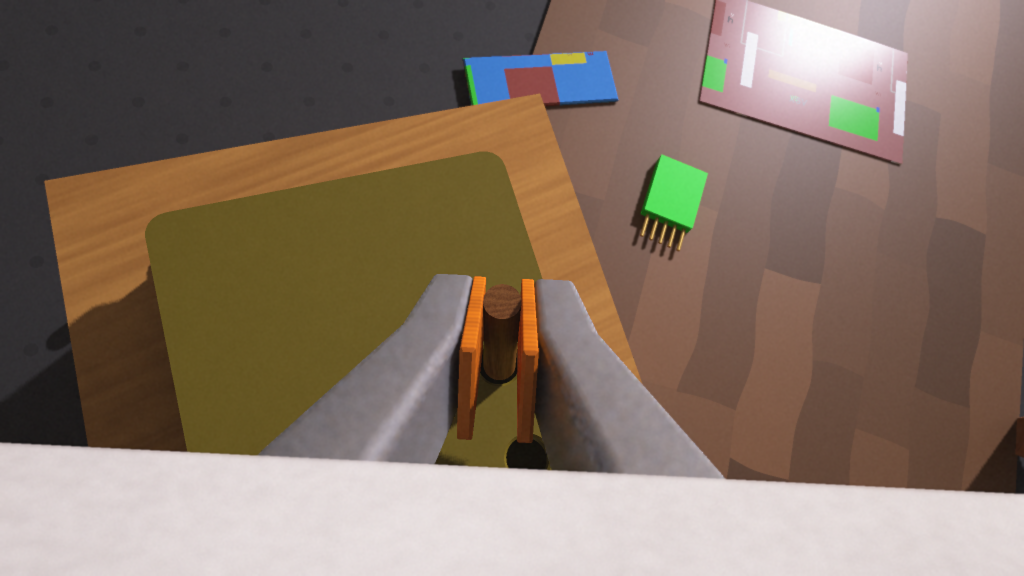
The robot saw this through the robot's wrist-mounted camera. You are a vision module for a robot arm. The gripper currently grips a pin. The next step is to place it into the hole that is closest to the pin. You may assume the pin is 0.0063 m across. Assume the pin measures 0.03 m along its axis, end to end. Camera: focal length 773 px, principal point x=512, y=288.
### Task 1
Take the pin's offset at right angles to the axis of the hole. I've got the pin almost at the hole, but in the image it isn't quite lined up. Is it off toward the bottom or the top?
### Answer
bottom
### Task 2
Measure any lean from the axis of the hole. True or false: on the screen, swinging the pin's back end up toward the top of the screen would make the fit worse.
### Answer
True
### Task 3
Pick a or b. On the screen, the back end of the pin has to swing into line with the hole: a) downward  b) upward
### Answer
a
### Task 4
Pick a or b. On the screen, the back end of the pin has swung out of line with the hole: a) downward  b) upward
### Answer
b
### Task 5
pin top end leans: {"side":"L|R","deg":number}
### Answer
{"side":"L","deg":9}
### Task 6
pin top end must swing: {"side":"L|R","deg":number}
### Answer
{"side":"R","deg":9}
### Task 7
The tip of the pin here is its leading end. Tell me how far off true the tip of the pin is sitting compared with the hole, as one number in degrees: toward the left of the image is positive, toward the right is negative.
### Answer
-9°
